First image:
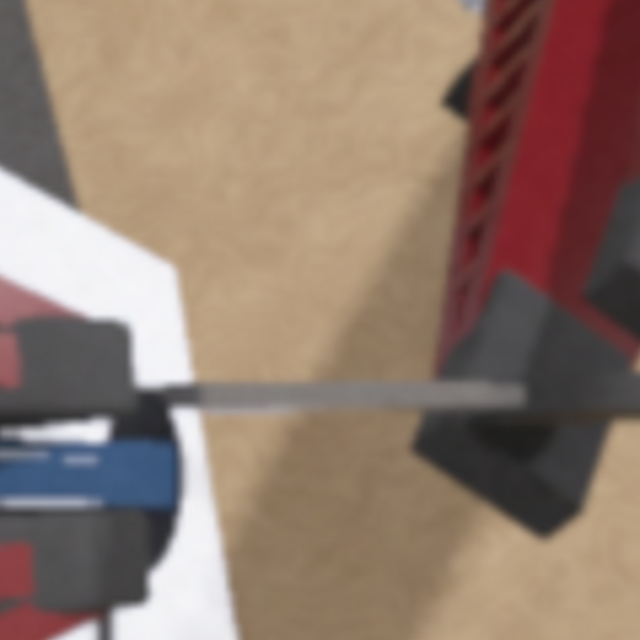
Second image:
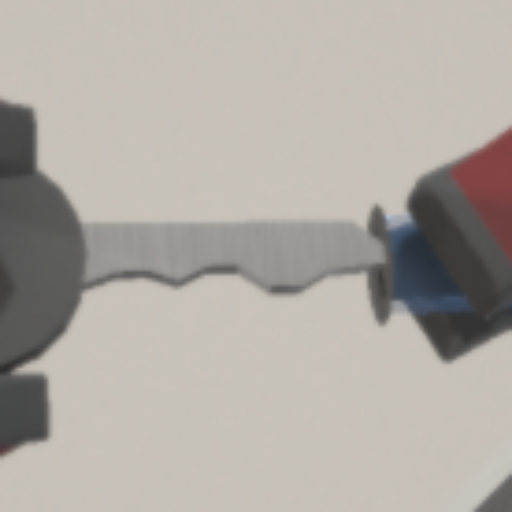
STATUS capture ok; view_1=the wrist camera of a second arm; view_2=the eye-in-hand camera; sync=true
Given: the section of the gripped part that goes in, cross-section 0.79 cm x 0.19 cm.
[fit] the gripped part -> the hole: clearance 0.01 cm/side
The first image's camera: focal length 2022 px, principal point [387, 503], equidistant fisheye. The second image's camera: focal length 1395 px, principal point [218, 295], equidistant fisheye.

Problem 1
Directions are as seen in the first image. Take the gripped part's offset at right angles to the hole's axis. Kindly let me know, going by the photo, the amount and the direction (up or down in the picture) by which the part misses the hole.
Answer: Up, 6 mm
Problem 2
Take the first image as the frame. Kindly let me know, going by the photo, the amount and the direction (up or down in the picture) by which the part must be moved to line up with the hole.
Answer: Down, 6 mm
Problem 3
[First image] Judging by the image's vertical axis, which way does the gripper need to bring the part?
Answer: Down
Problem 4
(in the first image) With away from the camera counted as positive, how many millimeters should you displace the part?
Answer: -3 mm
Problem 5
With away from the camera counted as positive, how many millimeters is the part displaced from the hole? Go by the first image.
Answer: 3 mm
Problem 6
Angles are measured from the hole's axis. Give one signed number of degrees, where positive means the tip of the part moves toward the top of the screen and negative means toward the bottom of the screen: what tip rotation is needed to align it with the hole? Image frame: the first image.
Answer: 3
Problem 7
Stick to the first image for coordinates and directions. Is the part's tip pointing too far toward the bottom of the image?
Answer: Yes
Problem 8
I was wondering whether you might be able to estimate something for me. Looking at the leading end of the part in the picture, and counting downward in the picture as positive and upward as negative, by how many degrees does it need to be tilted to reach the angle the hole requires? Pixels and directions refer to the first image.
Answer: -3°
